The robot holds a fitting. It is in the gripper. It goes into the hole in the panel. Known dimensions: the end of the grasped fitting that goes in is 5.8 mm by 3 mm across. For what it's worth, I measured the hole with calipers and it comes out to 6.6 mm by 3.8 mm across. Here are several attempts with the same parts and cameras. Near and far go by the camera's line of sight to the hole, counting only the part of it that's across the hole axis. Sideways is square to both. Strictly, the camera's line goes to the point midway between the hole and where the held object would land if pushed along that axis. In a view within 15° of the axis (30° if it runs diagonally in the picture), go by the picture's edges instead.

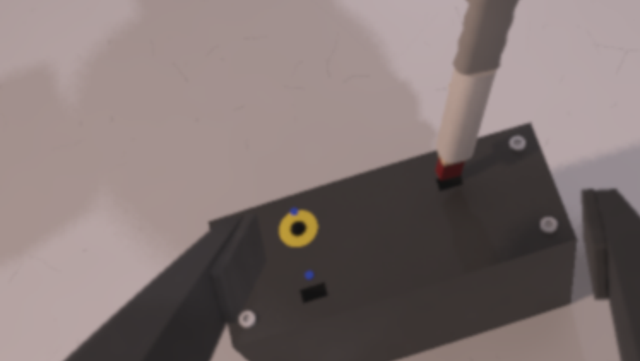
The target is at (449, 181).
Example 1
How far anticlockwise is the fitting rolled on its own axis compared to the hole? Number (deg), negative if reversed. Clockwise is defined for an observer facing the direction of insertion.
7

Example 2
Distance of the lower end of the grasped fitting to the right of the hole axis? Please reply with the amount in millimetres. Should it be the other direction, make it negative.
0.0

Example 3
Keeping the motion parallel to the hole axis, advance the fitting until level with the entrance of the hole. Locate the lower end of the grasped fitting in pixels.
(449, 181)

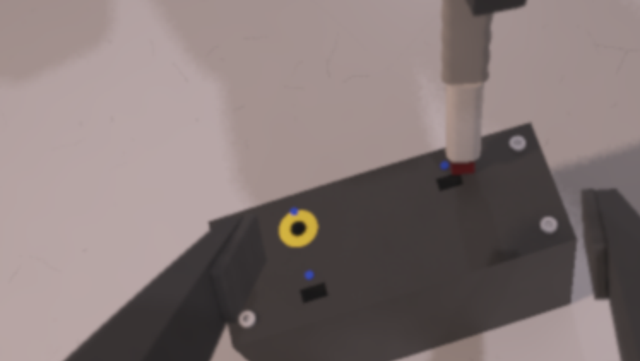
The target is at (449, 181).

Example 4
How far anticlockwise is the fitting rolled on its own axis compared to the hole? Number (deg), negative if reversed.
-11

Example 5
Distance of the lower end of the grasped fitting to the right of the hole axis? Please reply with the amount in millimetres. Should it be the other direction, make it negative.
3.6

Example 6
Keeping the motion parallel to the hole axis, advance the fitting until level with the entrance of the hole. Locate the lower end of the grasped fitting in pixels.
(462, 170)

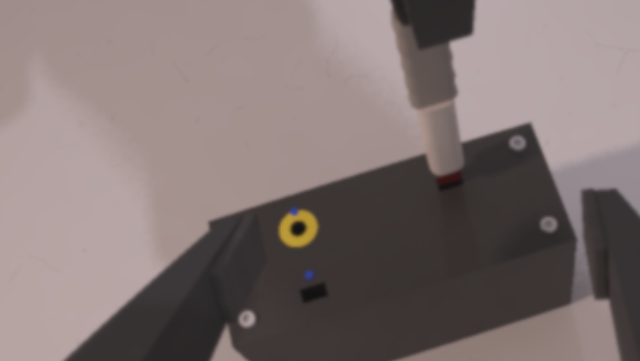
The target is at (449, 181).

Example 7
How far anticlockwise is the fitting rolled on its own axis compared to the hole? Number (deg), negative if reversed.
0

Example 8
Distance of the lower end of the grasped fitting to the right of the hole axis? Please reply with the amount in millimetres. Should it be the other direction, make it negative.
0.0

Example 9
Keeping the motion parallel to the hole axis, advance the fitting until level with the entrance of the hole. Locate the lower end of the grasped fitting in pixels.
(449, 181)

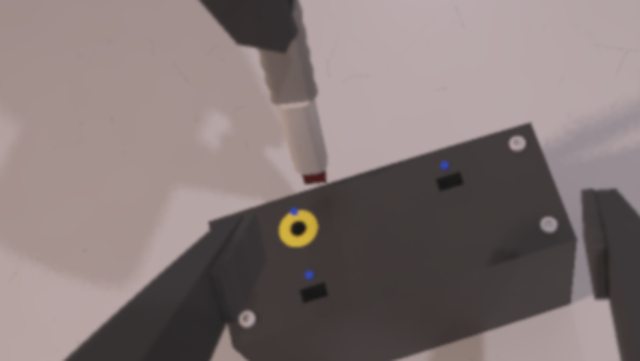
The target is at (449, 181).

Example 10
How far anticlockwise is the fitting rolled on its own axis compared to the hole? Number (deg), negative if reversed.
-9

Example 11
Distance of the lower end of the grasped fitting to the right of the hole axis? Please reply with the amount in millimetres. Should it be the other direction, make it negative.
-31.9

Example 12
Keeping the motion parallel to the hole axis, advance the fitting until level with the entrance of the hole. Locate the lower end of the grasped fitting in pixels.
(319, 186)

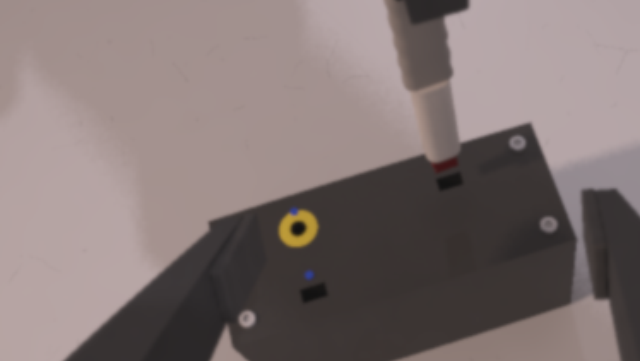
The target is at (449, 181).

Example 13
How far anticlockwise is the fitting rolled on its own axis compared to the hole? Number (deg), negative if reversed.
4

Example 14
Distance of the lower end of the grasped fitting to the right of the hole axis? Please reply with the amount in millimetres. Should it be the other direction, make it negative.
-0.4

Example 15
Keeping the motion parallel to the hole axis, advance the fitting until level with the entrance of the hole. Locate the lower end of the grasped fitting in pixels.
(449, 186)

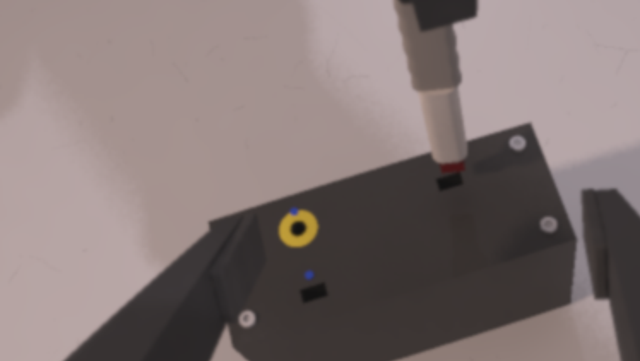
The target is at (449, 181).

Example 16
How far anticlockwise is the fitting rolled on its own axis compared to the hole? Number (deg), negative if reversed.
-12

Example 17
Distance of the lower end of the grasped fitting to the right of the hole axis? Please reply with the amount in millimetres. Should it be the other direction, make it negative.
1.4

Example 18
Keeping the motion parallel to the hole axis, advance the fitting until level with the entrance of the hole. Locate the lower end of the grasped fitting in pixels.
(455, 182)

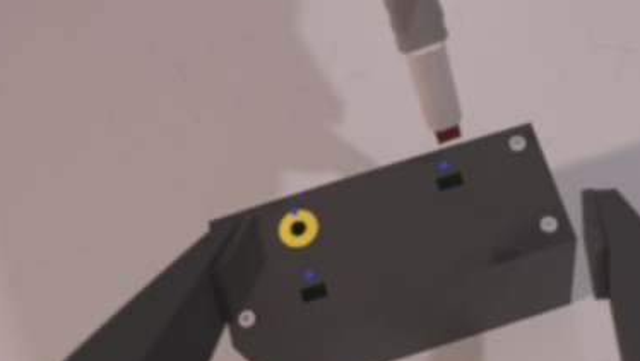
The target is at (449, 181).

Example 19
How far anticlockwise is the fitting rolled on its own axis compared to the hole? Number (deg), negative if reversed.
2

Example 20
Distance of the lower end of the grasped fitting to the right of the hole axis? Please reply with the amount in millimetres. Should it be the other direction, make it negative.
1.7

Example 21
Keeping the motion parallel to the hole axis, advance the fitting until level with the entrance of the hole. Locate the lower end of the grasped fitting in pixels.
(455, 172)

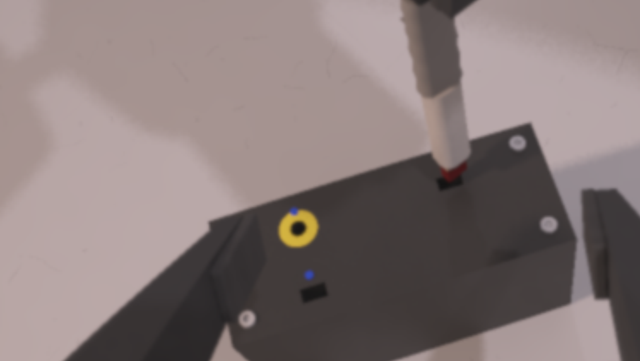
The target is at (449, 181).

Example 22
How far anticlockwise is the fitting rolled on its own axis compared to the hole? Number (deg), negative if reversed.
23

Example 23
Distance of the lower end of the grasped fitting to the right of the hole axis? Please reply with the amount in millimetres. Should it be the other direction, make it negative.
1.6

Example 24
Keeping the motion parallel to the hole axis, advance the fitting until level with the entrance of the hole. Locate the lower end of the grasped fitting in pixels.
(456, 179)
